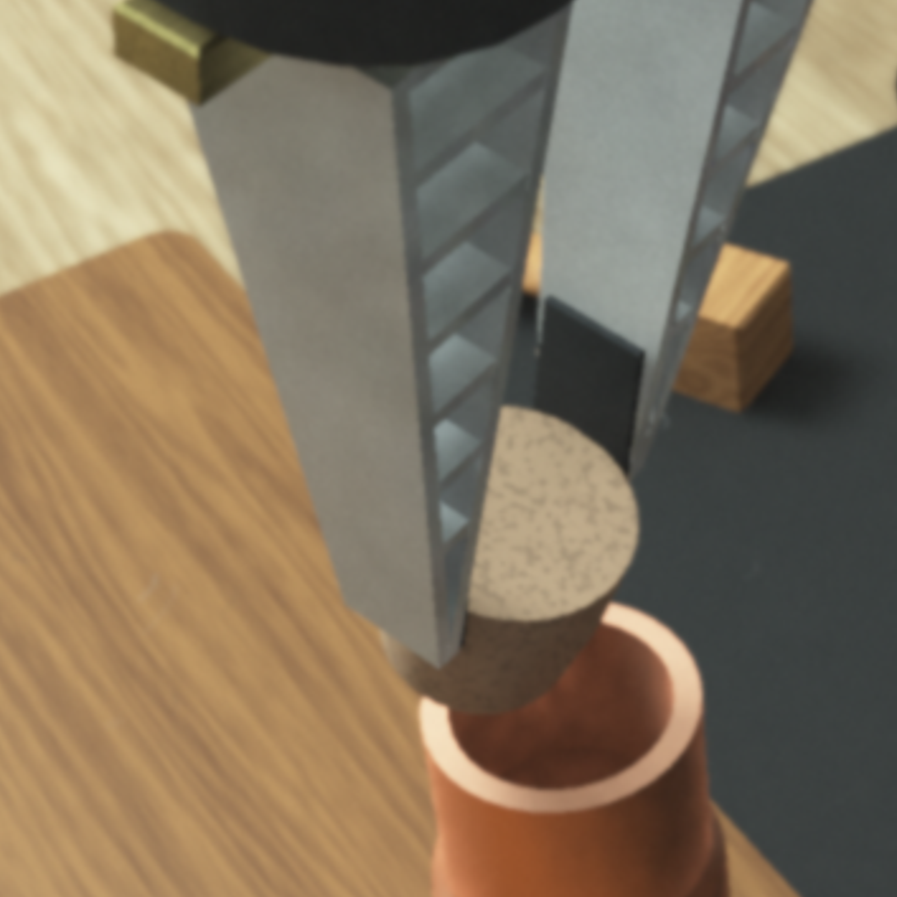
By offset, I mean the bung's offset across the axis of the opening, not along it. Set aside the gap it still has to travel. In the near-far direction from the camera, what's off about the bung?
It's too near the camera.
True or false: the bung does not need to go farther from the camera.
False
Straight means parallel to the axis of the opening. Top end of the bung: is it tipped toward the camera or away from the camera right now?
toward
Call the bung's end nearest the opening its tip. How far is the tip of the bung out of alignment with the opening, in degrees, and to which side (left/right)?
14 degrees, left
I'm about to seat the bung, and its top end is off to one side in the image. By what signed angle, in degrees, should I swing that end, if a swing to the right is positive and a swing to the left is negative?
-14°
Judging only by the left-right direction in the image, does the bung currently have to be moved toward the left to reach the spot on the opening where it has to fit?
No
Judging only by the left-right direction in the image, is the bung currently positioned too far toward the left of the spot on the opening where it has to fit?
Yes
